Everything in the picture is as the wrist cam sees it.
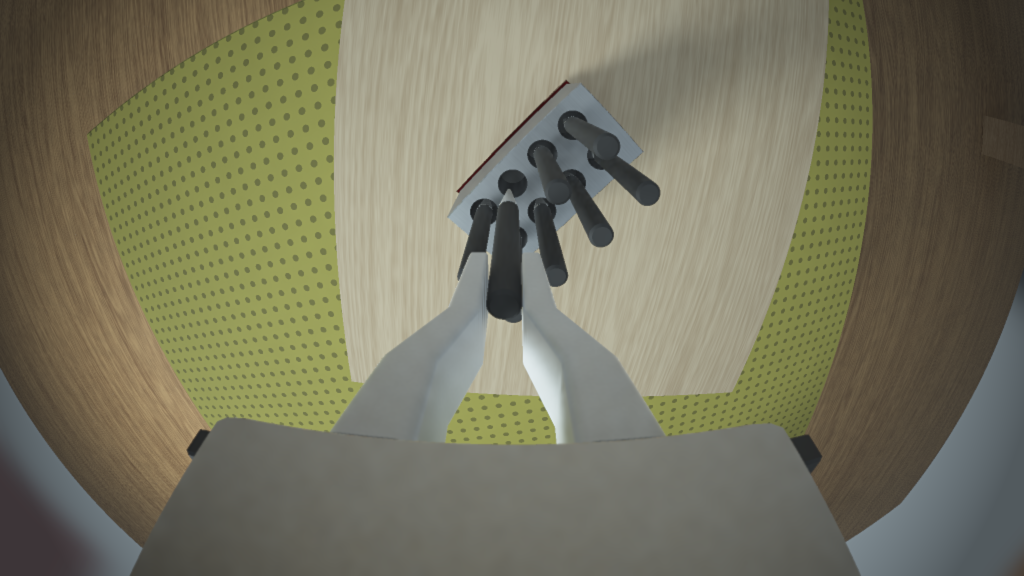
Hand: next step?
It's lined up and straight, so slide it straight in.
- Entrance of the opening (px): (512, 183)
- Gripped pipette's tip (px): (509, 190)
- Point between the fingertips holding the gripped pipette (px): (505, 279)
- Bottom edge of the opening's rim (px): (512, 197)
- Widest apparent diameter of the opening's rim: 30 px
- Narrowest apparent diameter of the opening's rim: 28 px
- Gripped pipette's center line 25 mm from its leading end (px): (508, 204)
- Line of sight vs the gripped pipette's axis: 15°
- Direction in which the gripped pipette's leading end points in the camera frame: [0.00, -0.47, 0.88]
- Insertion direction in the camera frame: [0.00, -0.47, 0.88]
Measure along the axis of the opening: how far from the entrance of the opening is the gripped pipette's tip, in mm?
Hard to tell when looking along the axis: roughly 2 to 24 mm. A side view would help.
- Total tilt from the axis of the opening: 0°
